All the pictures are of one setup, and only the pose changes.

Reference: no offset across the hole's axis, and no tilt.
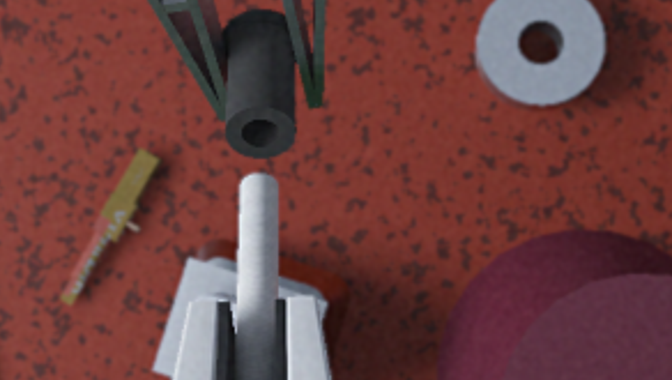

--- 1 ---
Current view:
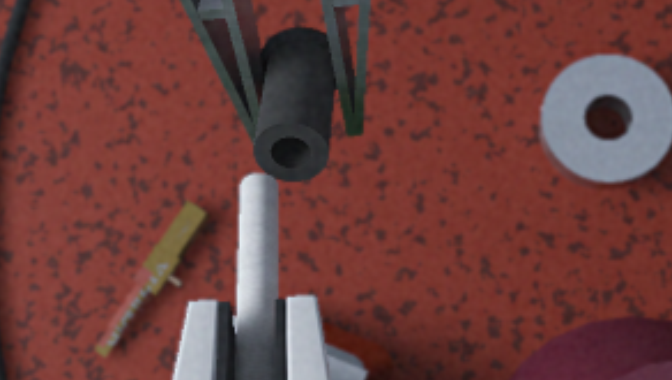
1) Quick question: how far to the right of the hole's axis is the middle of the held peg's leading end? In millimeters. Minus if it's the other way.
-4.0

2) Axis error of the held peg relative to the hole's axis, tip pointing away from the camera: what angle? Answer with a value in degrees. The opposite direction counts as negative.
-4
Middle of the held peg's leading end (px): (259, 183)
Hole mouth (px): (291, 153)
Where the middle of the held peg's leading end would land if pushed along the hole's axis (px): (260, 180)
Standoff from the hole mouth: 0.8 mm

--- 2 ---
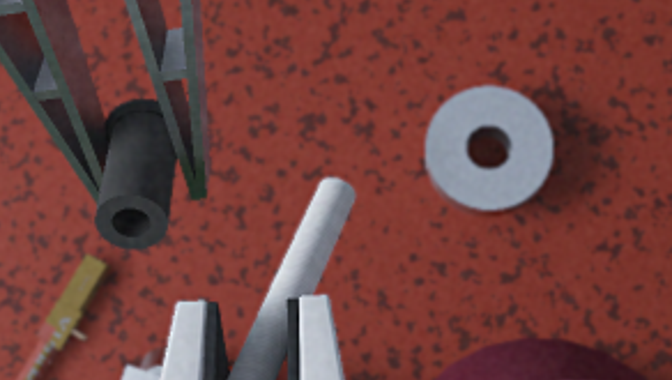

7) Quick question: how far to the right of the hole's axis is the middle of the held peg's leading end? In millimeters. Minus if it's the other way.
31.3

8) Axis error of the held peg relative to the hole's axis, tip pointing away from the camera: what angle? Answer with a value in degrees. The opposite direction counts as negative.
-9
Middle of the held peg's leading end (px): (338, 189)
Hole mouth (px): (131, 223)
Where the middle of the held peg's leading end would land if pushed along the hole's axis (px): (338, 183)
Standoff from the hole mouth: 1.4 mm

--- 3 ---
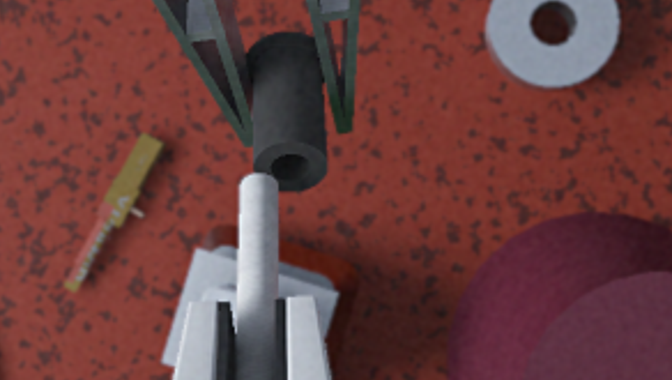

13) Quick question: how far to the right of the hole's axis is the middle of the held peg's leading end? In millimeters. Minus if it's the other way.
-4.7

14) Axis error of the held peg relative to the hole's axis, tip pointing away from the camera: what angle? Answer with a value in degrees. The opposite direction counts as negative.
3
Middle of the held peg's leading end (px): (259, 183)
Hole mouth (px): (290, 167)
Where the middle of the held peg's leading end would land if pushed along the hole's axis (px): (259, 176)
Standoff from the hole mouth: 1.4 mm

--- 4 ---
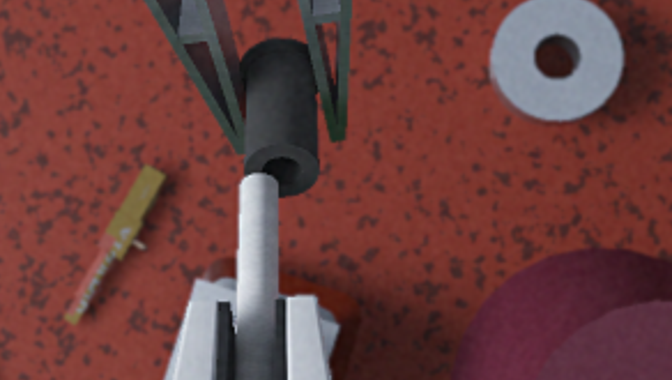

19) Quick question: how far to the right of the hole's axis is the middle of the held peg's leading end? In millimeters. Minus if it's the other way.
-3.3

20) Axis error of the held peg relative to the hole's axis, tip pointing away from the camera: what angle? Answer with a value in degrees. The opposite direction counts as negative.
0
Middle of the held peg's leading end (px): (259, 183)
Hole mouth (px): (281, 171)
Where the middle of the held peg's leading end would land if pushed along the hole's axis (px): (259, 183)
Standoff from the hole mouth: 0.2 mm

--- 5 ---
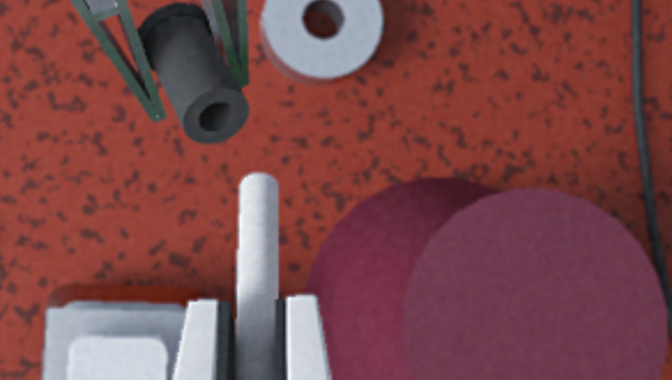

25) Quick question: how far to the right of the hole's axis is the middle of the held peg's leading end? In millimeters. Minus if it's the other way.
1.1
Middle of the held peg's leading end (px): (259, 183)
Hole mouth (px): (216, 117)
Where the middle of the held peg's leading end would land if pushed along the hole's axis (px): (223, 115)
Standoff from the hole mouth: 17.3 mm
